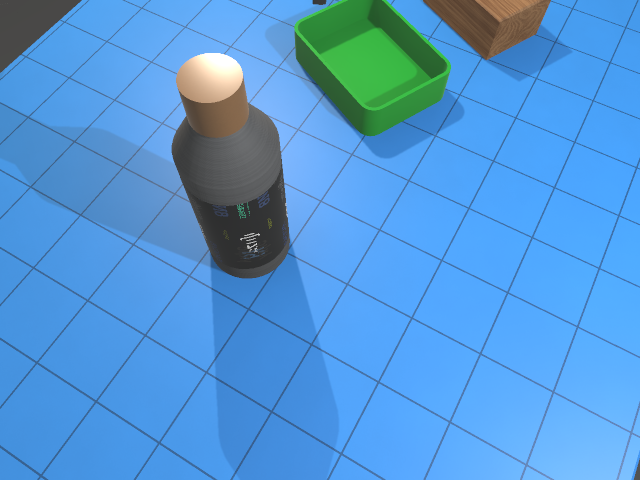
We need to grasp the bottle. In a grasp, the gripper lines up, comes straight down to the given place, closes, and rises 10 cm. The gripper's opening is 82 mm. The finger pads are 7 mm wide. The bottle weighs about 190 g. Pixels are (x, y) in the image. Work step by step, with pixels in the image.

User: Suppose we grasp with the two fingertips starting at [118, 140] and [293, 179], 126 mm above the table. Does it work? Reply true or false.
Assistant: Way in: clear.
Between the pads: nothing. They close 6 mm to the side of it.
Answer: false
